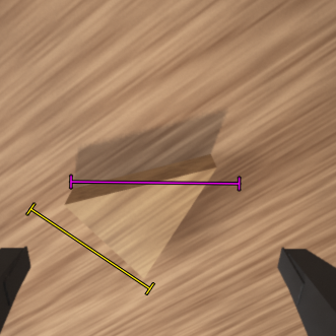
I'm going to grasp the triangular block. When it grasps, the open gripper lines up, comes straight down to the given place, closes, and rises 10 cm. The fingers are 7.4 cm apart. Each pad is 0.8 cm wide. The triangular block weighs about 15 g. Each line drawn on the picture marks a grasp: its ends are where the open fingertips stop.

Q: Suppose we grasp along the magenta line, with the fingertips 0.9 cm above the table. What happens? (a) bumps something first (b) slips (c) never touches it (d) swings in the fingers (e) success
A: e
